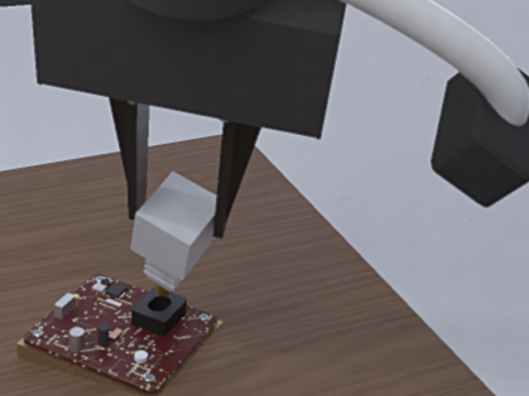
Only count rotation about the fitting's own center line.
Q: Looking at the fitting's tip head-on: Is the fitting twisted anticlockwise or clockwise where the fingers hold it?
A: Anticlockwise

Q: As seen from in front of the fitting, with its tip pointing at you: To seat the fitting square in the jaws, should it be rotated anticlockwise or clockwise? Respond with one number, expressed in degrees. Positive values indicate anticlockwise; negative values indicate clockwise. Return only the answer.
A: -18

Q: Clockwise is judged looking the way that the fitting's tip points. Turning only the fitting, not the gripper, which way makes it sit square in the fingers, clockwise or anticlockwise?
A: Anticlockwise

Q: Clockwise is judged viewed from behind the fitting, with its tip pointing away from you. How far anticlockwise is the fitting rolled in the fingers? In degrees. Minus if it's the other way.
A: -18
